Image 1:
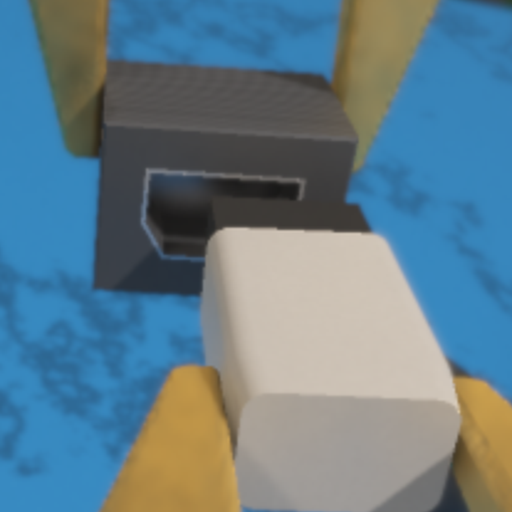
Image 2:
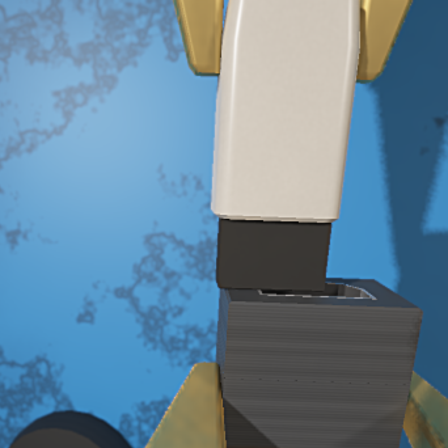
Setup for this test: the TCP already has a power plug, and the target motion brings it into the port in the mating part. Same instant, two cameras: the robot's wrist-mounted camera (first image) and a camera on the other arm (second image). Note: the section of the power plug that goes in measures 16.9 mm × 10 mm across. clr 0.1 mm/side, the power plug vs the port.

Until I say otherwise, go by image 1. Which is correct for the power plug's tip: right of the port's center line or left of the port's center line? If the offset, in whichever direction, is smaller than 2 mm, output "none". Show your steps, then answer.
Tip at [278, 238], port at [219, 218]
Gap along the axis ≈ 0.2 mm
Pushed straight in, it lands at [278, 237]
Its miss has a component of 52.6 px right
Scale that way ≈ 8.76 px/mm
Offset = 52.6 / 8.76 = 6.0 mm
=> Right
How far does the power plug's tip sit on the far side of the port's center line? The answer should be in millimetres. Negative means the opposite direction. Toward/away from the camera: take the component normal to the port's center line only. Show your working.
Image 1: tip at [278, 238], port at [219, 218]
Image 2: tip at [266, 283], port at [310, 288]
Let g be the gap along the axis, d the offset away from image 1's camera, and s the offset to the right in image 1
s ≈ 6.0 mm
In image 1 it looks 3.5 mm out along the axis: 0.43 g + 0.9 d - 0.05 s = 3.5
In image 2 it looks 0.2 mm out along the axis: 0.98 g + 0.17 d - 0.11 s = 0.2
Solving: g = 0.2 mm, d = 4.1 mm
=> 4.1
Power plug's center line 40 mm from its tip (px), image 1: [341, 451]
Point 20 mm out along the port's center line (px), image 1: [236, 304]
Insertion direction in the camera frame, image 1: [0.03, -0.50, 0.87]
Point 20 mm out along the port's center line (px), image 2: [325, 160]
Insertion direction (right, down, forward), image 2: [-0.04, 0.95, 0.31]
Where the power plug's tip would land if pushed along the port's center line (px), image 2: [266, 284]
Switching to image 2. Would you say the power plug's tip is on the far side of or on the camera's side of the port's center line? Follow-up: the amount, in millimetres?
Far side, 0.5 mm
